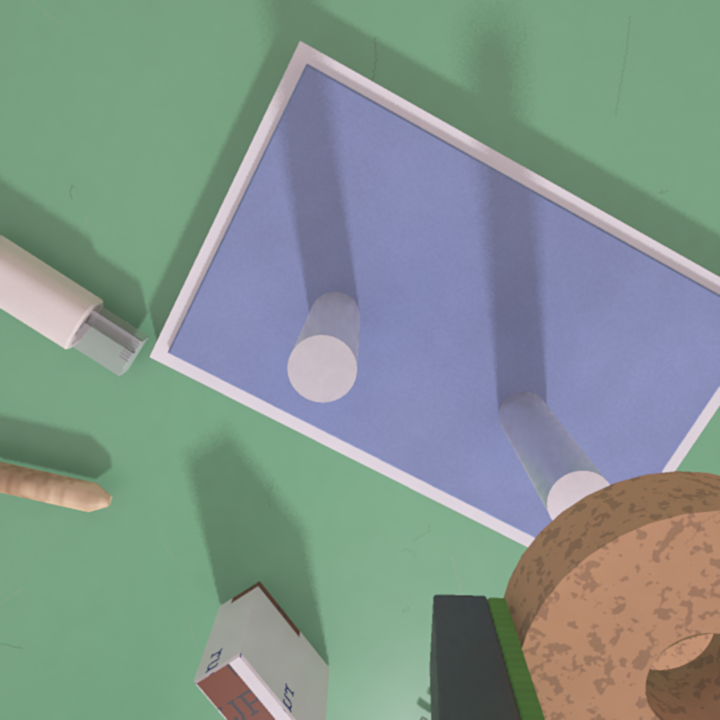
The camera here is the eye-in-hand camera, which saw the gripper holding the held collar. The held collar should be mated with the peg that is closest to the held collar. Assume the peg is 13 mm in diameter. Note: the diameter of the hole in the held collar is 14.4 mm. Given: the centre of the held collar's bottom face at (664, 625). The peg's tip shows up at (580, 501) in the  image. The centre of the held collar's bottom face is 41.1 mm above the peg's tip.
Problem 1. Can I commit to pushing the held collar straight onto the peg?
Yes. It's lined up and straight, so guide it straight on.

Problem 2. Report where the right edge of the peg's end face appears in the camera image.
(614, 502)

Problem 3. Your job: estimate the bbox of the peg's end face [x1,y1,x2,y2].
[547, 470, 614, 532]

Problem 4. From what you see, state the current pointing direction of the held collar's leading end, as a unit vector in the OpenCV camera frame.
[0.01, -0.24, 0.97]

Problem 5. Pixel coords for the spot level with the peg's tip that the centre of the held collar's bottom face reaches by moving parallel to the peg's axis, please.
(582, 502)

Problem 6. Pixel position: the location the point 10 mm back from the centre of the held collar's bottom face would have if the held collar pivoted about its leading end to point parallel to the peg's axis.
(694, 671)
